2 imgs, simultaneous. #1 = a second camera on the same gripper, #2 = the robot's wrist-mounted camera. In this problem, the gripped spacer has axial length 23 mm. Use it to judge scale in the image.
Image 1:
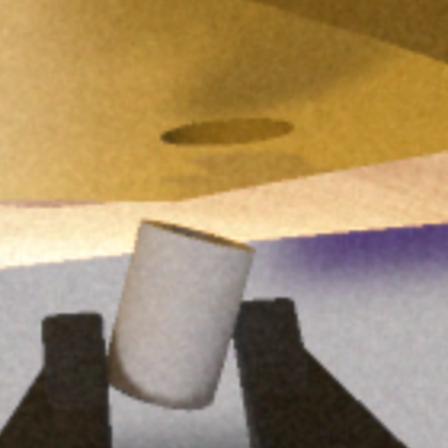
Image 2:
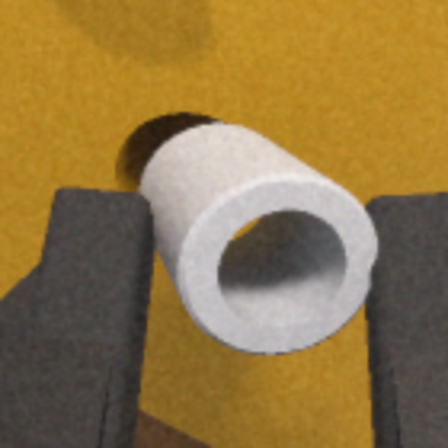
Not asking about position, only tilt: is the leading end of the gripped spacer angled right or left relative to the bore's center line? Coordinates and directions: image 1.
right
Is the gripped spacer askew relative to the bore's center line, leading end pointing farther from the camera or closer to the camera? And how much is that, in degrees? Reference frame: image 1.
closer, 9°
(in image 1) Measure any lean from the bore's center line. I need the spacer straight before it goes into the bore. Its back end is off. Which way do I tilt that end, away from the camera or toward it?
Toward the camera.
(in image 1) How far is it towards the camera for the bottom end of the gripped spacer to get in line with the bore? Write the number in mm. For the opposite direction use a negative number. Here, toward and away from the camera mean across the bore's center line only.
3.6
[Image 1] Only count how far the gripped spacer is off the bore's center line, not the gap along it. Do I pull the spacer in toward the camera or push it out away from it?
Pull it in toward the camera, 3.6 mm.
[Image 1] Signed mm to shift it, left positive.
-5.1 mm
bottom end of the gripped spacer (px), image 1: [198, 234]
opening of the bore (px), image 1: [227, 133]
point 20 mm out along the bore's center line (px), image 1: [239, 283]
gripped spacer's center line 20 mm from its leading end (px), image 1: [161, 372]
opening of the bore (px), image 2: [189, 179]
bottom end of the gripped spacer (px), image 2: [217, 197]
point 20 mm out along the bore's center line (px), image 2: [166, 262]
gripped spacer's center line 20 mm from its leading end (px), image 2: [273, 259]
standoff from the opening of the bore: 12.9 mm
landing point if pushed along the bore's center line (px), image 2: [226, 149]
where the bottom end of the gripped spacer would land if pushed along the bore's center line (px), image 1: [190, 141]
